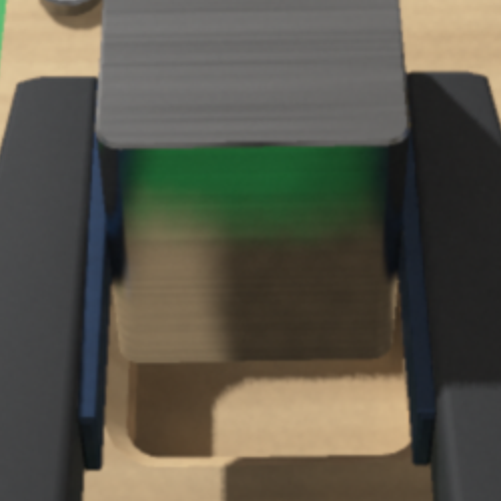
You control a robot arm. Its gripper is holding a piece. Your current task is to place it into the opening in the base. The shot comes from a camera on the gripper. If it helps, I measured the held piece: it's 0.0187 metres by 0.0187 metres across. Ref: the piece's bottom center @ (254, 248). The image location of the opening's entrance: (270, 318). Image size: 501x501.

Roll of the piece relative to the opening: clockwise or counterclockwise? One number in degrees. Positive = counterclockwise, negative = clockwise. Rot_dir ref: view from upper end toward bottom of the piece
0.0
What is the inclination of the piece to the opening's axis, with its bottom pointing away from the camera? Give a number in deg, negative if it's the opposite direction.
0.0
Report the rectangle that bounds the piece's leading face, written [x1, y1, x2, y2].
[118, 143, 393, 364]
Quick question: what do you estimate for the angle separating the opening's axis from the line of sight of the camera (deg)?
32.9
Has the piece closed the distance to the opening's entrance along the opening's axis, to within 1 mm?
no
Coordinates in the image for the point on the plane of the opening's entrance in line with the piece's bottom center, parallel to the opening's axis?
(256, 319)
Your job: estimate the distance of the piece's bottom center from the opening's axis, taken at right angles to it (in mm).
1.1
